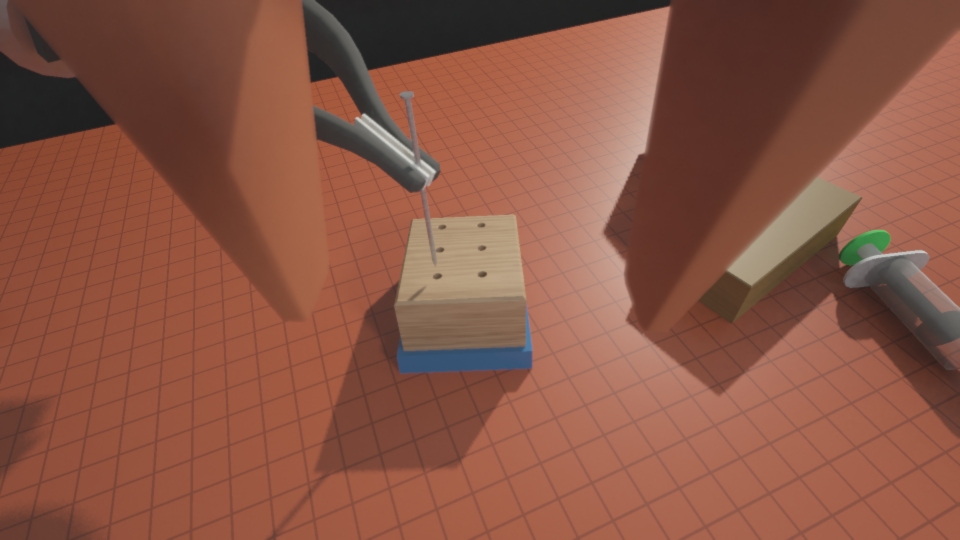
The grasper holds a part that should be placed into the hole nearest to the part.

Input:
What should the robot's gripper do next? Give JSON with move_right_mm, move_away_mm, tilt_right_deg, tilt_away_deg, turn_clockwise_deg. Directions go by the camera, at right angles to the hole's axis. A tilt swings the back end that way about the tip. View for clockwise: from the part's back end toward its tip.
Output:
{"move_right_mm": 0.1, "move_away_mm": 0.3, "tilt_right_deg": 2, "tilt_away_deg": 2, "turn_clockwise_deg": 0}
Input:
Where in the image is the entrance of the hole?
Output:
(437, 276)
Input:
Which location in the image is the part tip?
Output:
(435, 266)
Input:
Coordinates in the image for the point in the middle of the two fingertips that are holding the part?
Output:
(429, 181)
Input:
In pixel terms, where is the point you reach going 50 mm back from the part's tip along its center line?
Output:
(417, 158)
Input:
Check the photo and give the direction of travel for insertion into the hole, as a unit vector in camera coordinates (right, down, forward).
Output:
[0.05, 0.79, 0.62]
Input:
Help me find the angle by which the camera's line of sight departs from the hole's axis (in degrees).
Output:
52 degrees
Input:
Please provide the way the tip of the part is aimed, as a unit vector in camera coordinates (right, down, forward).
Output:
[0.07, 0.76, 0.64]
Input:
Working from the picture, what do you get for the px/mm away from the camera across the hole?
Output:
1.4
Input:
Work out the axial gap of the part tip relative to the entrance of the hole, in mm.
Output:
5.5 mm
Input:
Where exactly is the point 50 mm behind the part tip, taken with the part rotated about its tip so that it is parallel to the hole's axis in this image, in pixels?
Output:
(420, 155)
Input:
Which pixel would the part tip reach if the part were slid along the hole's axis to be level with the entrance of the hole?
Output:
(437, 276)
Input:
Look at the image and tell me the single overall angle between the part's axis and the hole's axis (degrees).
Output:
2 degrees
